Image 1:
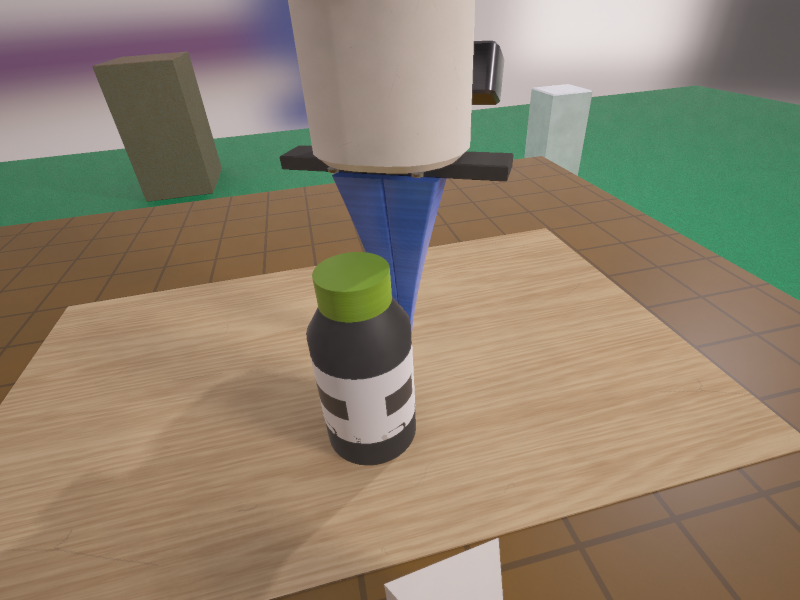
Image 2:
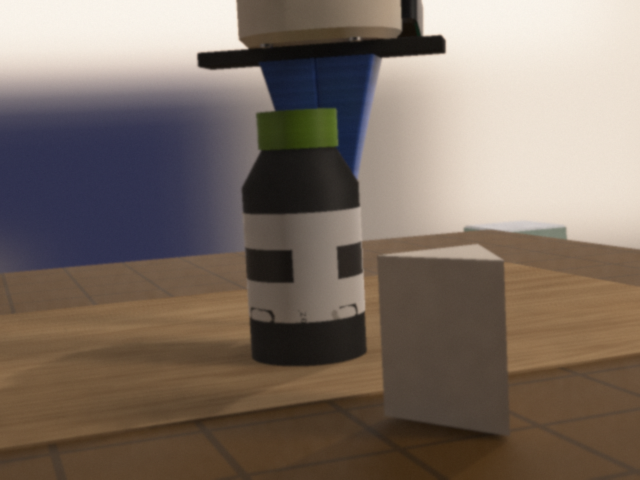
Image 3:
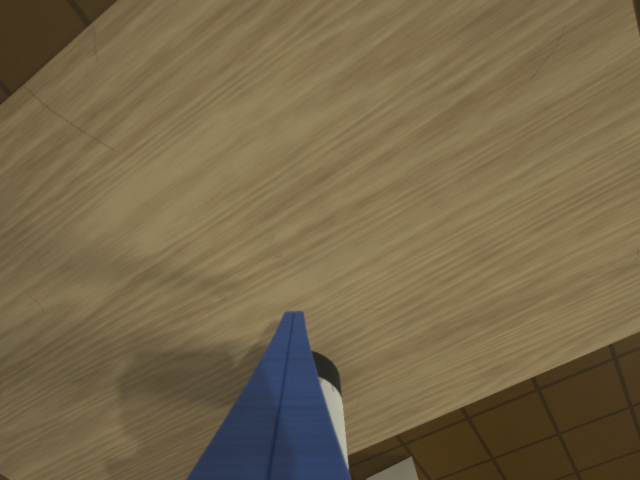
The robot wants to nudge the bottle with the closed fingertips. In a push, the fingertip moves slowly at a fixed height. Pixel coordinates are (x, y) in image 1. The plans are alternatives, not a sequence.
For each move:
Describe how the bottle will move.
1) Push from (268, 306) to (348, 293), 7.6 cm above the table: It starts to tip over.
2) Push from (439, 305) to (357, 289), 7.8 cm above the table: It starts to tip over.
